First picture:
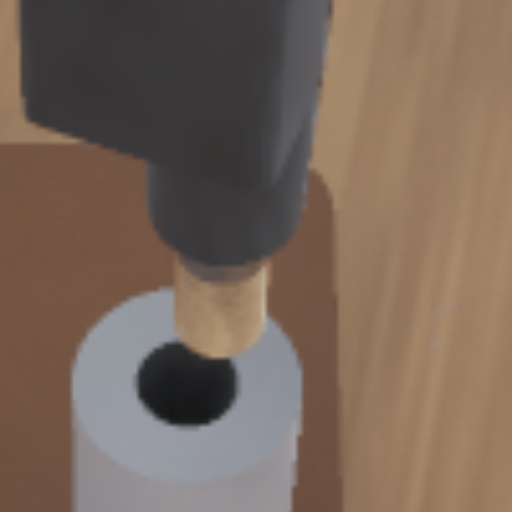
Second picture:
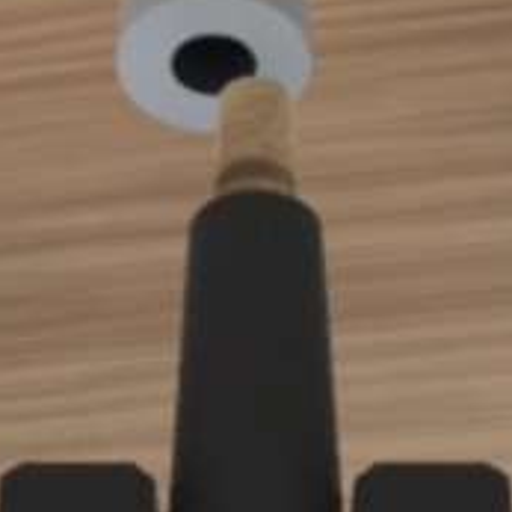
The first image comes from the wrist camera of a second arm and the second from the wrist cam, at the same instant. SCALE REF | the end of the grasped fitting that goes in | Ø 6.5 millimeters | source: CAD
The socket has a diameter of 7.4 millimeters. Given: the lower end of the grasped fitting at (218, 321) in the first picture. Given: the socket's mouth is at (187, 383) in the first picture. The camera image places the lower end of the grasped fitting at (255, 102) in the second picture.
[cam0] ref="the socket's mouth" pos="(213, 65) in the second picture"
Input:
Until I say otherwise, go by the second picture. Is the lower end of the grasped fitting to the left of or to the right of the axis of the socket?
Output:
right
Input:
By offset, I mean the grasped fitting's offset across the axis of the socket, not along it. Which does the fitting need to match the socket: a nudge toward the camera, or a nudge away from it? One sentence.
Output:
It needs a nudge toward the camera.
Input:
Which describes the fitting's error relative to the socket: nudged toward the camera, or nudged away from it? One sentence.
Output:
It's nudged away from the camera.
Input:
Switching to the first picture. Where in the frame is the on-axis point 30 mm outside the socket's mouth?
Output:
(196, 126)
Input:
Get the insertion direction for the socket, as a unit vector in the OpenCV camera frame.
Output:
[-0.02, 0.57, 0.82]
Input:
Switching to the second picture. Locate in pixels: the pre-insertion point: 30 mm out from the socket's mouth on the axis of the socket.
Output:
(206, 354)
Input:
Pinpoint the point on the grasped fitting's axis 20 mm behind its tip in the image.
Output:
(255, 291)
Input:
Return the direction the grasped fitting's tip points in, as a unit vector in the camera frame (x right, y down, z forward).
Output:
[0.00, -0.82, 0.57]
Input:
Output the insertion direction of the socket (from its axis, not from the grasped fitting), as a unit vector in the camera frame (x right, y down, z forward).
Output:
[0.00, -0.82, 0.57]
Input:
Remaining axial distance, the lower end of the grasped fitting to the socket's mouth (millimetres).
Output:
3.6 mm
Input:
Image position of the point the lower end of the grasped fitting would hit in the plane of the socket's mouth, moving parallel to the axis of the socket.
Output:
(255, 73)
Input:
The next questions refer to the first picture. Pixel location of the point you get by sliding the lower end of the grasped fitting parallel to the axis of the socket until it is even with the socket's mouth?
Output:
(217, 348)
